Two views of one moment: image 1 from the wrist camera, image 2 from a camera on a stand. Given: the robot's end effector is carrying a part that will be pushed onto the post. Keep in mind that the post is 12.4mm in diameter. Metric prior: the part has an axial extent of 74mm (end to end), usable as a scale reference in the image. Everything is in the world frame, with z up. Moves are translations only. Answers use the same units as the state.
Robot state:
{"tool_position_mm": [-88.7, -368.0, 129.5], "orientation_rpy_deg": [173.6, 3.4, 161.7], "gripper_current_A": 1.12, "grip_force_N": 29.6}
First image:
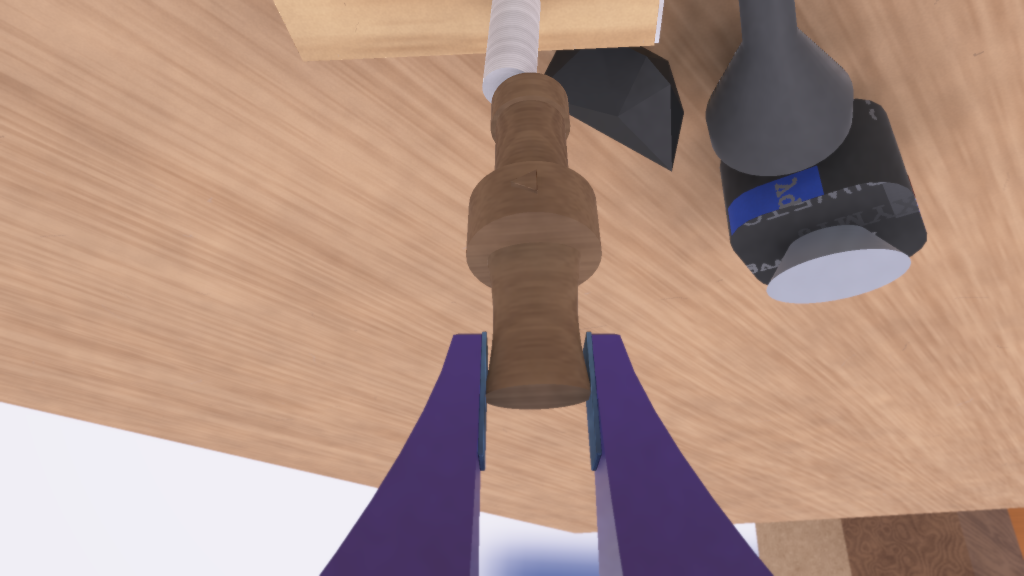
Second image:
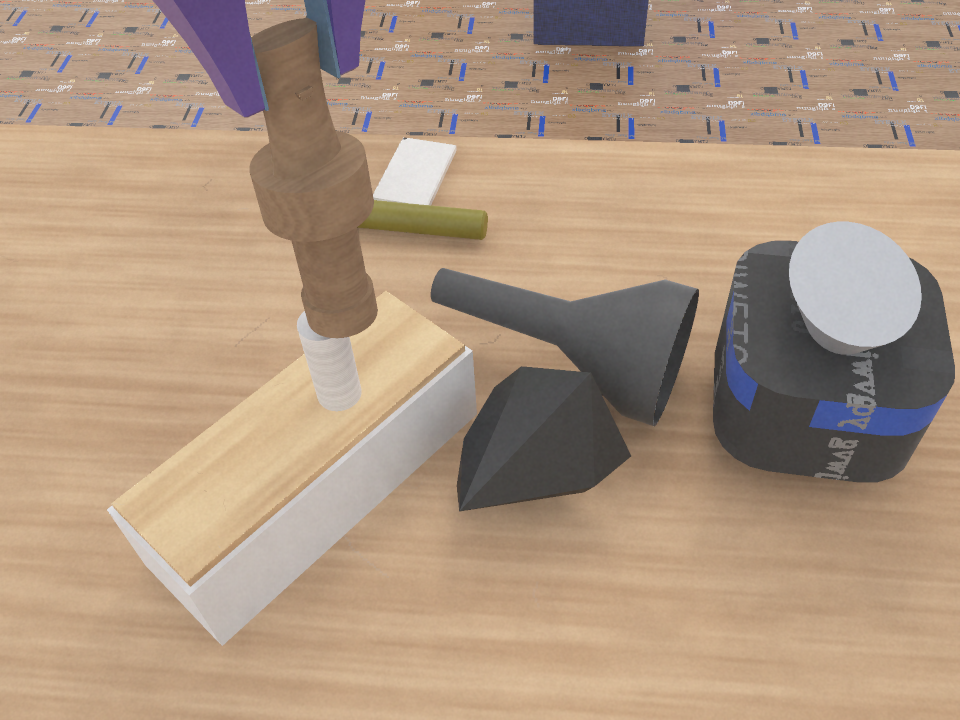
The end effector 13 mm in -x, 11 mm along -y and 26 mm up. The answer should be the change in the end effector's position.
[-13.0, -11.0, 26.0]
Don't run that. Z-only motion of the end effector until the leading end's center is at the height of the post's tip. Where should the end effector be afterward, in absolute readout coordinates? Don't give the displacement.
[-88.7, -368.0, 128.0]
